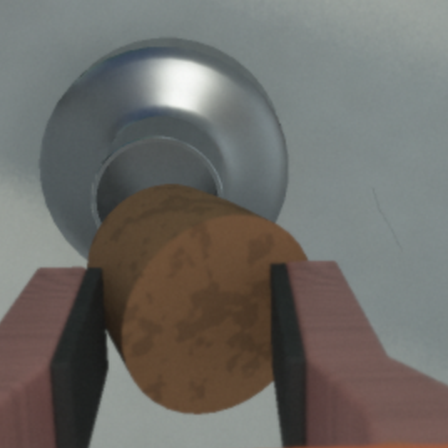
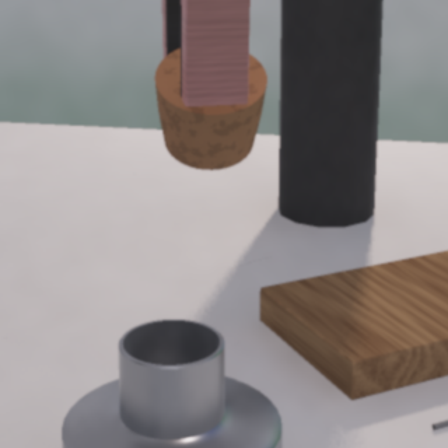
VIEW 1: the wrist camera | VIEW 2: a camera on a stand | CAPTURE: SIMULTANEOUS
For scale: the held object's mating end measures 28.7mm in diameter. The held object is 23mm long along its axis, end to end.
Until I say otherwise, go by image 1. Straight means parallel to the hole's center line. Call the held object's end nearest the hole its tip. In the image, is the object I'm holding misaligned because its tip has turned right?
No

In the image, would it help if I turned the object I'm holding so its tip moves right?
Yes

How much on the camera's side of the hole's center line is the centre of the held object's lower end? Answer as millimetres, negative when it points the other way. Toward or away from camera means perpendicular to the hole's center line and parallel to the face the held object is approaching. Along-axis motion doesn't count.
11.6

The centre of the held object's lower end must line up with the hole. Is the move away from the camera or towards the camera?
Away

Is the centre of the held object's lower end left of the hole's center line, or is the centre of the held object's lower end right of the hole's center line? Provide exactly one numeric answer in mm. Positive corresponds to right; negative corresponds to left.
3.0

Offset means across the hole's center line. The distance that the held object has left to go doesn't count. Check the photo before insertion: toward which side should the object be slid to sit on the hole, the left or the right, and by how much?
The left, 3.0 mm
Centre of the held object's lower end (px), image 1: (161, 258)
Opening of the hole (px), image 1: (157, 201)
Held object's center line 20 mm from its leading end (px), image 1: (214, 309)
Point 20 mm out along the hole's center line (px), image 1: (151, 229)
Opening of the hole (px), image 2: (171, 341)
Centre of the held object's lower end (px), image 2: (209, 138)
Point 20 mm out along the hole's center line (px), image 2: (170, 281)
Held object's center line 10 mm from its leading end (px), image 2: (210, 112)
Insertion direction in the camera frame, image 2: [-0.01, 0.96, 0.27]
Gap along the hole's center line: 65.3 mm
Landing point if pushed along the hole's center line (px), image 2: (209, 347)
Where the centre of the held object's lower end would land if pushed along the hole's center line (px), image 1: (178, 158)
